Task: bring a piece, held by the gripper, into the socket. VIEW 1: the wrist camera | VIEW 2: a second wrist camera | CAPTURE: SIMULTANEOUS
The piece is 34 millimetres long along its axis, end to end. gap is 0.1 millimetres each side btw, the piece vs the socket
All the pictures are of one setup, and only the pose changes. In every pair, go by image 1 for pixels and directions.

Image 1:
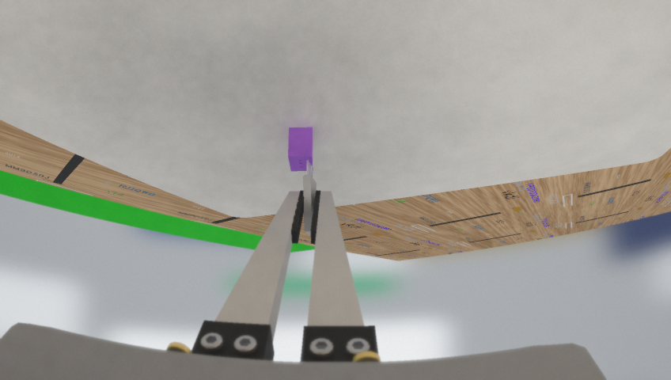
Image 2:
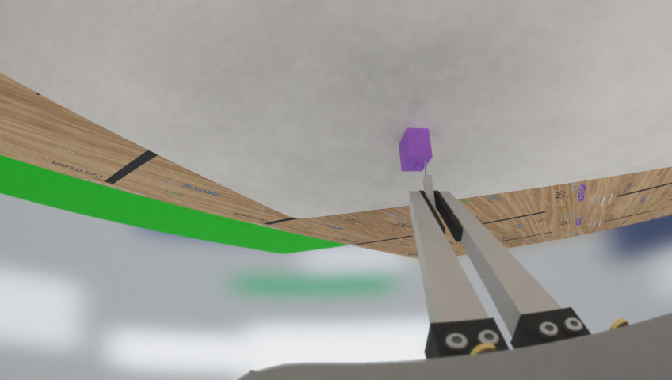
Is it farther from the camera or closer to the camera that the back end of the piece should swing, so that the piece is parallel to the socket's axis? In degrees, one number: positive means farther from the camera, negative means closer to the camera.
0.0
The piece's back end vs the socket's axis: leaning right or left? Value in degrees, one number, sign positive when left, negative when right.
-1.4
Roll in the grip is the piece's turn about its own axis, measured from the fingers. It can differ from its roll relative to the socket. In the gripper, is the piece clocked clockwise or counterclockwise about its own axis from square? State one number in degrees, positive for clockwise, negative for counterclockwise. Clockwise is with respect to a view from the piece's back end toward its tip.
-11.1
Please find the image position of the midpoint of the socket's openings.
[301, 164]
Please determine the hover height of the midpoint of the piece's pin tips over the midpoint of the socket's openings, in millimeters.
0

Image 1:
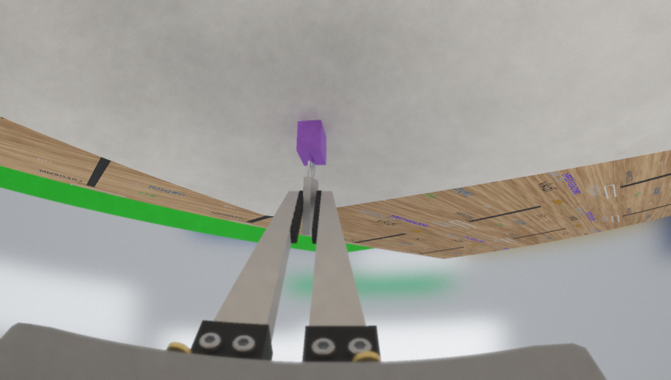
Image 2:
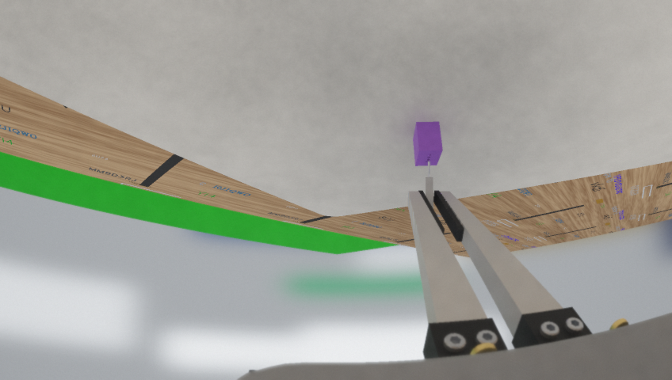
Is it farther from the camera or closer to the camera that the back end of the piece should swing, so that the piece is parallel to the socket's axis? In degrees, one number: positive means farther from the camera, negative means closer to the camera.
-10.5
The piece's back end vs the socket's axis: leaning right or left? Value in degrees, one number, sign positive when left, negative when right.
+0.4
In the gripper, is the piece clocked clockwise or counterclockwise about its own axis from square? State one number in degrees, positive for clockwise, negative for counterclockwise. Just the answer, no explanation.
-14.9
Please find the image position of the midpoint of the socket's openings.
[311, 157]
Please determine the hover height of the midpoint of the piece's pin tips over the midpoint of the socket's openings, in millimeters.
2
